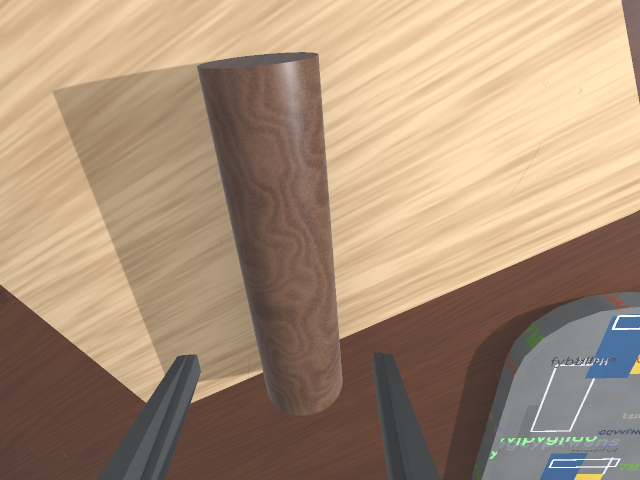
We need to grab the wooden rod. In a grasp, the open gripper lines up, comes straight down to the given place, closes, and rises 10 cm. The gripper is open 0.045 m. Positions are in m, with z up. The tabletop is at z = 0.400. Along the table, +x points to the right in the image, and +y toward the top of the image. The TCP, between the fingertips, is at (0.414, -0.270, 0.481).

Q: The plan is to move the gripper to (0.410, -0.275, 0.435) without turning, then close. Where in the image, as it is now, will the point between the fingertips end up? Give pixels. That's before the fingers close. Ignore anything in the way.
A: (285, 273)

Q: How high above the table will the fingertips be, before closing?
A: 0.035 m

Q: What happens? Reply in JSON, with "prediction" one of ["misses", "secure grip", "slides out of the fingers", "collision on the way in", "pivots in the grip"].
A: {"prediction": "slides out of the fingers"}

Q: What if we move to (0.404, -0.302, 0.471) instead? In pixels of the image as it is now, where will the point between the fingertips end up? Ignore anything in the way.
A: (261, 405)

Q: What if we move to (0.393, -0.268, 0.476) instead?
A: (209, 340)

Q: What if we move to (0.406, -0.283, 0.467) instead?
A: (265, 356)

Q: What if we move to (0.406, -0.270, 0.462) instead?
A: (265, 312)

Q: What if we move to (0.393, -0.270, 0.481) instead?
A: (207, 361)

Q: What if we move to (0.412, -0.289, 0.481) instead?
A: (281, 408)

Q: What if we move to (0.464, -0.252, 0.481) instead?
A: (493, 306)

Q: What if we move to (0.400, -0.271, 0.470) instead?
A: (242, 332)
